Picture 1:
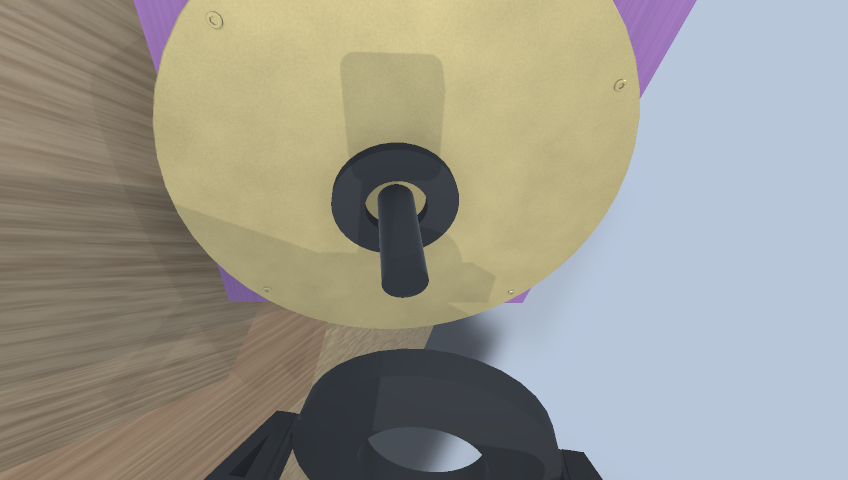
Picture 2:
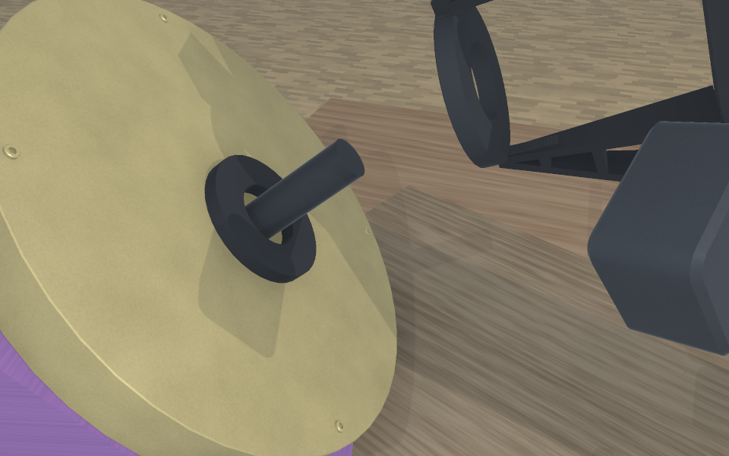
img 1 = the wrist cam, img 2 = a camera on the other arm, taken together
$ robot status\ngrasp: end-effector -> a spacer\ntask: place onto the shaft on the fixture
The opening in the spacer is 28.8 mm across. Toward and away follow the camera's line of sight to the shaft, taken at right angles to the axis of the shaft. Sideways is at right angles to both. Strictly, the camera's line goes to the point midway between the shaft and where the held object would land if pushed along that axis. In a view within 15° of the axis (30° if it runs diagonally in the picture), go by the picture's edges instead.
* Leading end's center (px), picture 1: [425, 437]
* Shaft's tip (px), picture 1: [405, 282]
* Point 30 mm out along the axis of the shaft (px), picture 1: [414, 359]
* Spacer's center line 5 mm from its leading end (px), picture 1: [422, 459]
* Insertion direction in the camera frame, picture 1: [-0.13, -0.67, 0.73]
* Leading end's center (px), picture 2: [466, 86]
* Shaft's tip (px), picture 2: [350, 157]
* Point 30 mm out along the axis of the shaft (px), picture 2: [412, 114]
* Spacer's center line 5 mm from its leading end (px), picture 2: [479, 82]
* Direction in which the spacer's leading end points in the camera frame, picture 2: [-0.88, 0.17, 0.45]
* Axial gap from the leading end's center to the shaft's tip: 0.0532 m
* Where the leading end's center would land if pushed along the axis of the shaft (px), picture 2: [350, 166]
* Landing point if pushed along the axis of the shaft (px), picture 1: [405, 271]
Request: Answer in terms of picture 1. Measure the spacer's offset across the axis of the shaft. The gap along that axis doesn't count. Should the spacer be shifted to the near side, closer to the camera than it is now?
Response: No
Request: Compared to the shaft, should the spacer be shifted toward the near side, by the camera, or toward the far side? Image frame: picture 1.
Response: Toward the far side, 5.8 mm.
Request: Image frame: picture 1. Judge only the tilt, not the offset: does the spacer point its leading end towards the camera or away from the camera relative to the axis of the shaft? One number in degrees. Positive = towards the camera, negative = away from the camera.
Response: -14.6
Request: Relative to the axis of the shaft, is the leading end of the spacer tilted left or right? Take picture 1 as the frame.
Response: Right
